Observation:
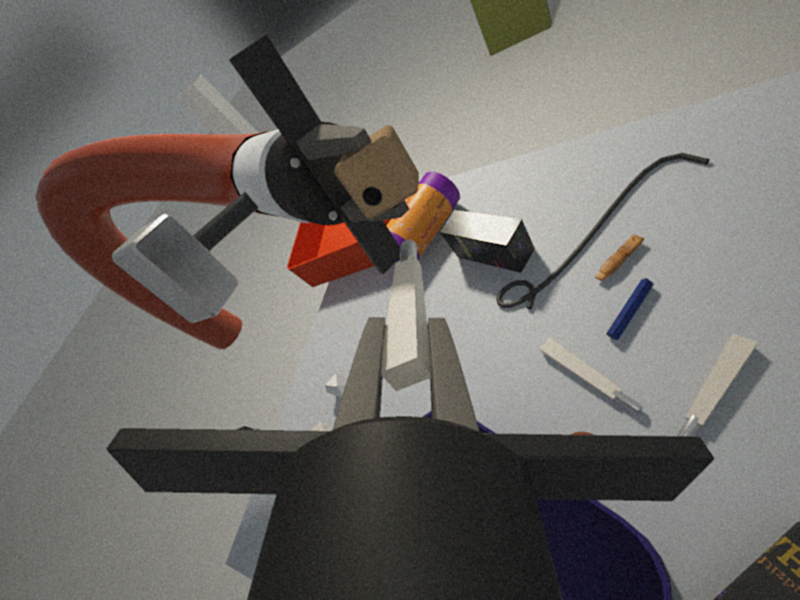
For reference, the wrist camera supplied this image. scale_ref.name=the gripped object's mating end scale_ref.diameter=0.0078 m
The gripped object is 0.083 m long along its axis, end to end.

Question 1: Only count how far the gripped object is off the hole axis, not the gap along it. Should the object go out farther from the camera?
No
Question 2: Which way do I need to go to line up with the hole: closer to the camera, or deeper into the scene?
Closer to the camera.
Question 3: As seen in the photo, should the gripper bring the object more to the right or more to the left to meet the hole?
It should bring it more to the left.
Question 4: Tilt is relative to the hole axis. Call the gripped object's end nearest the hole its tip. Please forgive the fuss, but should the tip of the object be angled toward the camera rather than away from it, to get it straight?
Yes
